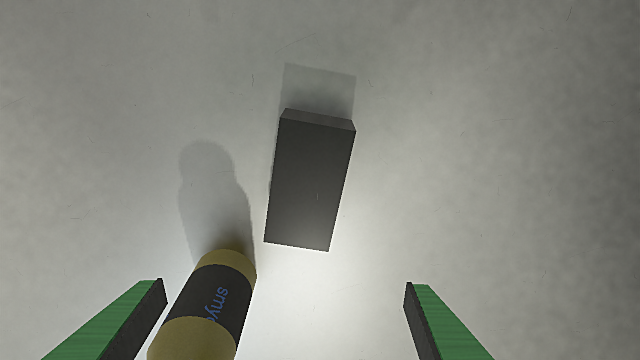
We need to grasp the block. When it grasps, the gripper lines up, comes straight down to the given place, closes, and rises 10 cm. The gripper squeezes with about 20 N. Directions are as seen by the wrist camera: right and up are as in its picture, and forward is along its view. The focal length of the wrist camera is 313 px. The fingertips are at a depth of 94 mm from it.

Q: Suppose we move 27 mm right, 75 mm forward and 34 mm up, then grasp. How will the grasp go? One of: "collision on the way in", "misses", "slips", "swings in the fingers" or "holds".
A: collision on the way in

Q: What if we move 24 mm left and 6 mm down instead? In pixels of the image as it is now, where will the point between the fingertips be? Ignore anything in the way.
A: (206, 310)

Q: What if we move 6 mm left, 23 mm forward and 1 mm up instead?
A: (275, 266)

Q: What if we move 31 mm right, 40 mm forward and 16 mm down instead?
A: (368, 296)
